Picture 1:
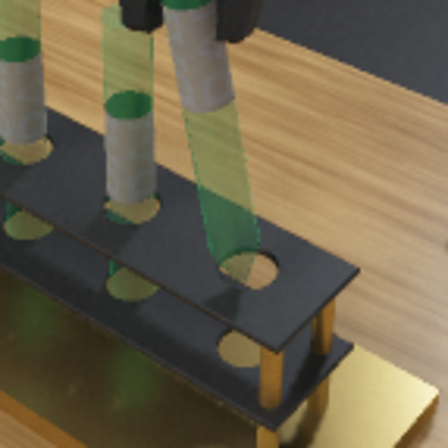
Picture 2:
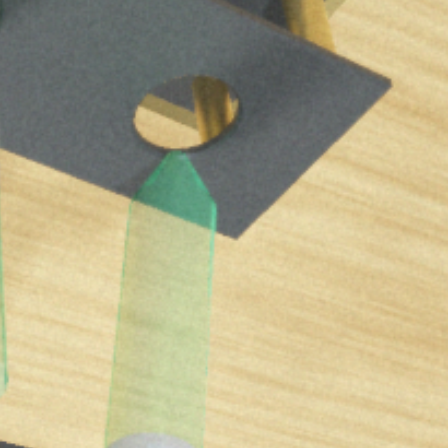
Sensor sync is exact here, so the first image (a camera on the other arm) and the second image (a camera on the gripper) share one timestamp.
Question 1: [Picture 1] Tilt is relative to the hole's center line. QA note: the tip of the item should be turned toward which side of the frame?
Left
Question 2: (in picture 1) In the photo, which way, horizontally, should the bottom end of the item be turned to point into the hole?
Left
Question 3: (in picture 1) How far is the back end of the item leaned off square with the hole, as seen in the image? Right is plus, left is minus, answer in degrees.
-9°
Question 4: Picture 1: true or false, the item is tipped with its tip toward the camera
true
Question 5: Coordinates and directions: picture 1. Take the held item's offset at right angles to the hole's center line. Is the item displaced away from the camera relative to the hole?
No
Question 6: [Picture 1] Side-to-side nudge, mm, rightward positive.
1.6 mm
